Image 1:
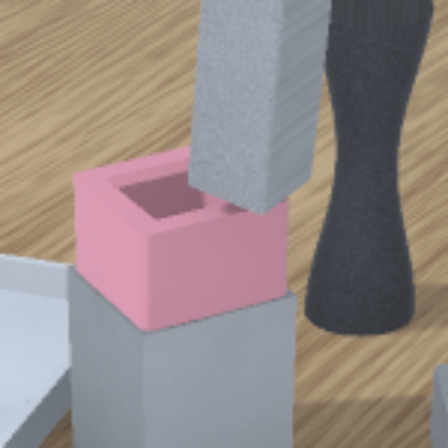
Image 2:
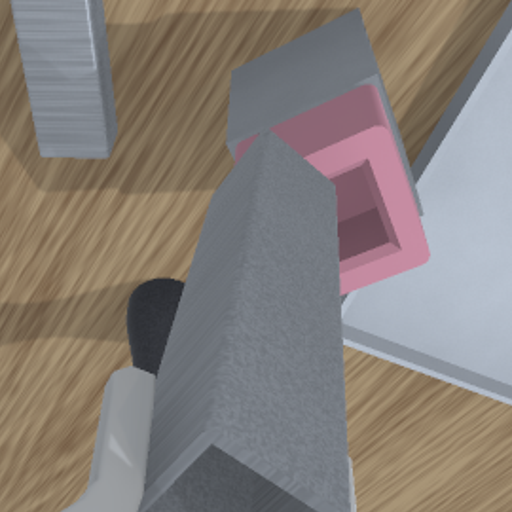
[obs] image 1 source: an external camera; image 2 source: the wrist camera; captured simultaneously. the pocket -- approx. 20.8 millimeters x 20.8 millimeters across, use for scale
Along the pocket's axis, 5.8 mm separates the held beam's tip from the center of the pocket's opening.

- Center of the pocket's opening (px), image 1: [179, 186]
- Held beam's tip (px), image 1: [249, 180]
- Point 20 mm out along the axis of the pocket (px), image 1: [179, 100]
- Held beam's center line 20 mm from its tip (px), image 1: [257, 96]
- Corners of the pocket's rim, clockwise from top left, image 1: [116, 179], [198, 159], [243, 193], [159, 214]
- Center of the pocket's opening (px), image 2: [334, 227]
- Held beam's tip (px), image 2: [272, 194]
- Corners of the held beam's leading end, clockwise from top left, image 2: [265, 125], [338, 187], [279, 255], [208, 200]
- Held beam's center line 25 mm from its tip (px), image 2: [266, 241]
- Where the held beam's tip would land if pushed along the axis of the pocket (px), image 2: [272, 181]
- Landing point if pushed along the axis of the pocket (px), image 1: [249, 205]

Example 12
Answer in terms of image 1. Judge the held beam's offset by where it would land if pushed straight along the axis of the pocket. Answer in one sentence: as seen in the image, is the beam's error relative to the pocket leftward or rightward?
Its error is rightward.

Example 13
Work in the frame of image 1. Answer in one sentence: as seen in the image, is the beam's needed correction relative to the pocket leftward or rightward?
Its needed correction is leftward.

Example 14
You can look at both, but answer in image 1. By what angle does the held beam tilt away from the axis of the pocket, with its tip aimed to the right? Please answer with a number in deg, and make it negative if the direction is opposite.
-4

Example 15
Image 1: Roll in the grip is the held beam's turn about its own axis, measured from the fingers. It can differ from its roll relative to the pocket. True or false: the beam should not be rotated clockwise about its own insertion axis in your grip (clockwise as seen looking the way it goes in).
True

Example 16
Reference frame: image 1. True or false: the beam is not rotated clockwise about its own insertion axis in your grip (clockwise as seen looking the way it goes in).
False

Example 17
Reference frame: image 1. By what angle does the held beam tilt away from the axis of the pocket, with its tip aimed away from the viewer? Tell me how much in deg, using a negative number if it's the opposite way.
7

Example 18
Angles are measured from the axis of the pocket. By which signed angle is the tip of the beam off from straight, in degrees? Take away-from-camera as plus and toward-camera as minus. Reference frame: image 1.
+7°

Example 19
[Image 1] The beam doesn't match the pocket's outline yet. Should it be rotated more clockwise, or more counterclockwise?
It should be rotated more clockwise.

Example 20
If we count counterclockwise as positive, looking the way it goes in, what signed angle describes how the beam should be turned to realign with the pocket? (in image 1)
-27°

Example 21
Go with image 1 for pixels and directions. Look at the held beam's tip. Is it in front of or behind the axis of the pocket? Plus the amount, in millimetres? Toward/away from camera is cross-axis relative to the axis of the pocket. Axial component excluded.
10.1 mm in front

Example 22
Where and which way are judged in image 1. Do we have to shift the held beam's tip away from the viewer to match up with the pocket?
Yes
